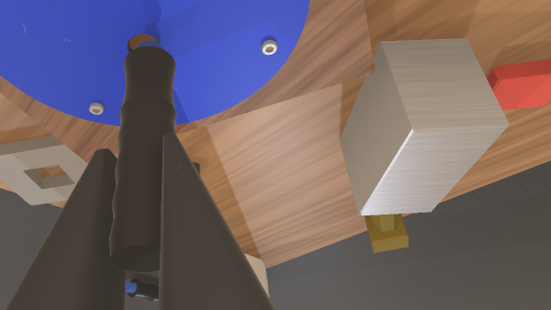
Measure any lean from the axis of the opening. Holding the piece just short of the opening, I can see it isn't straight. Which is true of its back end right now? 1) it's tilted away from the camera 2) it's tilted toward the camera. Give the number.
2

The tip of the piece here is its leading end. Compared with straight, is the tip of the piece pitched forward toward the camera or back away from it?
The tip is pitched back away from the camera.

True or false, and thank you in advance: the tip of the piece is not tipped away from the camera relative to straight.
False

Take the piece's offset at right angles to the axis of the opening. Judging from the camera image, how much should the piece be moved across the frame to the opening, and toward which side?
2 mm toward the left
